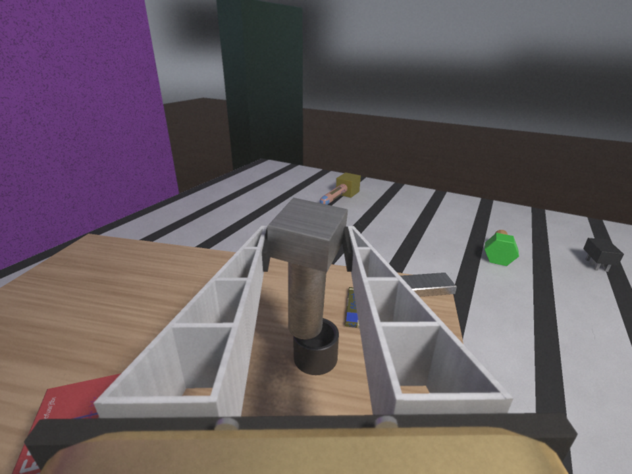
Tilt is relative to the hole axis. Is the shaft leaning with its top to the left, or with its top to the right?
Top to the right
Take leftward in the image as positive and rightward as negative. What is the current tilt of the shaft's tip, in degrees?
2°
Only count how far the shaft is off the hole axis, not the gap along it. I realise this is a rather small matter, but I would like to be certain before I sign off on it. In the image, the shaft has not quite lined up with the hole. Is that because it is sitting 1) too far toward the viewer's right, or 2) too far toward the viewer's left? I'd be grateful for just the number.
2
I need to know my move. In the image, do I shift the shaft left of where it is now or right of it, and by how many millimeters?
Right of it, 6.6 mm
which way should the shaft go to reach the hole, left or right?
right
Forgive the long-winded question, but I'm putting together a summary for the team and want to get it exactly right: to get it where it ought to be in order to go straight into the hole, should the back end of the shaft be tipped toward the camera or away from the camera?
Away
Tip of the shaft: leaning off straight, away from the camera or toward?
Away
